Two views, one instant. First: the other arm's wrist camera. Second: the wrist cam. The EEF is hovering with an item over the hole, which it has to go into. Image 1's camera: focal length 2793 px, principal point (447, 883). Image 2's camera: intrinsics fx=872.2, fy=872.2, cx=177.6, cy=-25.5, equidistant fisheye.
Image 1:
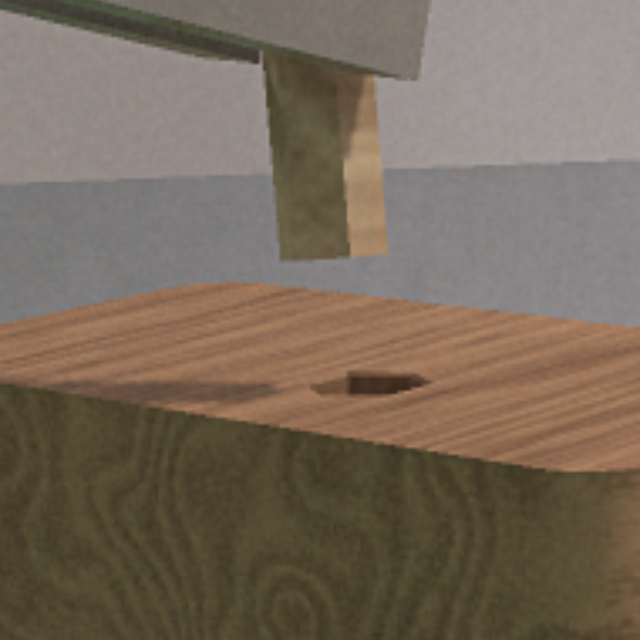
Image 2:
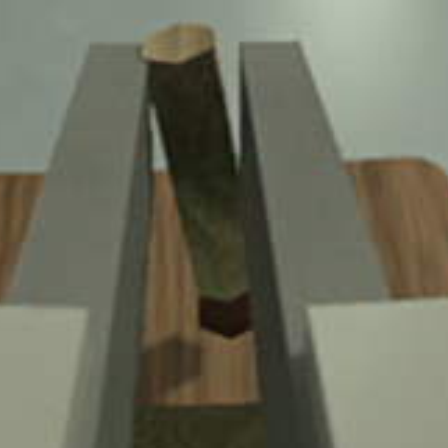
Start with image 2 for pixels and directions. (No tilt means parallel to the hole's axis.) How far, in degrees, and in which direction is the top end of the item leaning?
7.1° to the left

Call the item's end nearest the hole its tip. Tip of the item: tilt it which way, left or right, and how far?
7.1° to the left

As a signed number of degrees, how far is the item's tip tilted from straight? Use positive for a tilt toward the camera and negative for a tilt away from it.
+4.6°

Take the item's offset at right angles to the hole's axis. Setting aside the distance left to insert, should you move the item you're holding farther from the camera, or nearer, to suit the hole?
Farther

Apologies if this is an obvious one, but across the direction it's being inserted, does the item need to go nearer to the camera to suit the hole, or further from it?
further
